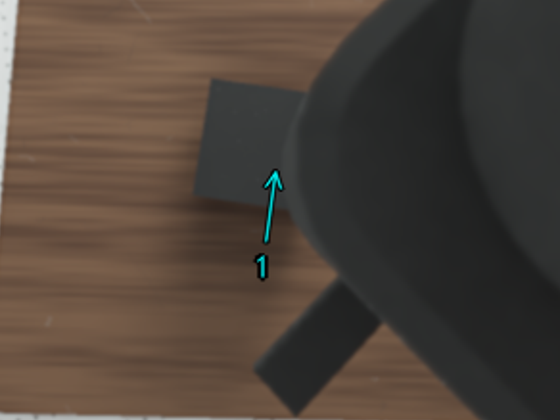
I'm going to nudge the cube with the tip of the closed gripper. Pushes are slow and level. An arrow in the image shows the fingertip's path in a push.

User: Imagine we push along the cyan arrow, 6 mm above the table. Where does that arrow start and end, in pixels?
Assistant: From (266, 241) to (275, 172)

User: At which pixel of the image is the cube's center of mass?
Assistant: (259, 147)

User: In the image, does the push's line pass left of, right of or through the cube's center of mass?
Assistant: Right of it

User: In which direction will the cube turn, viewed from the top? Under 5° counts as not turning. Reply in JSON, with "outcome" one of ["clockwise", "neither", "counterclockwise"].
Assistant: {"outcome": "counterclockwise"}
